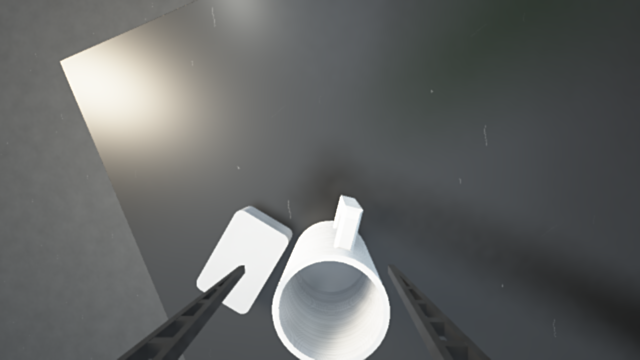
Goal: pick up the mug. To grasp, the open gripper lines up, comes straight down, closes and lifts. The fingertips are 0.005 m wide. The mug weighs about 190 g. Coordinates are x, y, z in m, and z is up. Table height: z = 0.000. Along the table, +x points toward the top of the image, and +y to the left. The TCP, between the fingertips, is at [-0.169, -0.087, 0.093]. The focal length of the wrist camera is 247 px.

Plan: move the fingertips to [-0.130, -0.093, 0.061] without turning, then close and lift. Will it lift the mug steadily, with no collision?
No

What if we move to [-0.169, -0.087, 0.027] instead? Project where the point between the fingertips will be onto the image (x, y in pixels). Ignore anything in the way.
[320, 236]

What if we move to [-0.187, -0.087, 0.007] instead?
[321, 248]

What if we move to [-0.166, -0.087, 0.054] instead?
[318, 242]

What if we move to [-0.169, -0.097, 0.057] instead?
[332, 248]

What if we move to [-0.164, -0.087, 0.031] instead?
[319, 231]

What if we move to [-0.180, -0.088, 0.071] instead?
[318, 270]
